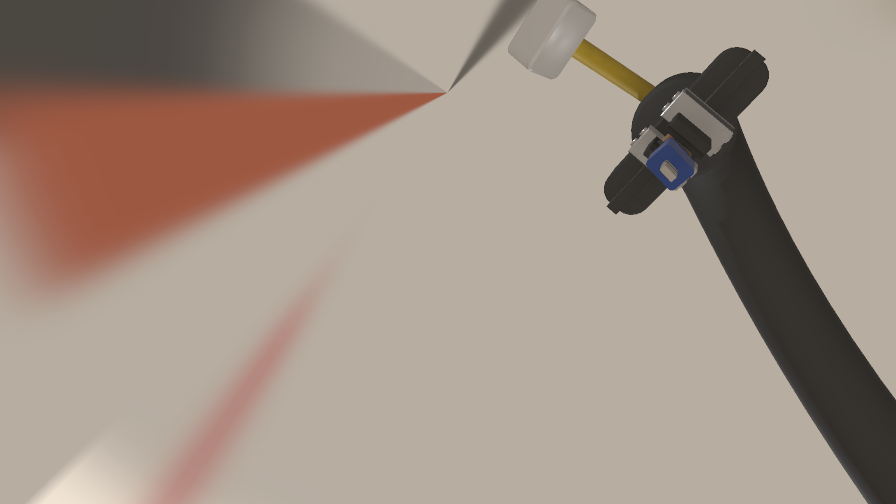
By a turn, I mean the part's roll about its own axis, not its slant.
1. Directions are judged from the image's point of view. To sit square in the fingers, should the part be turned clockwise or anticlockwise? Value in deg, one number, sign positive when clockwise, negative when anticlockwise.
-6
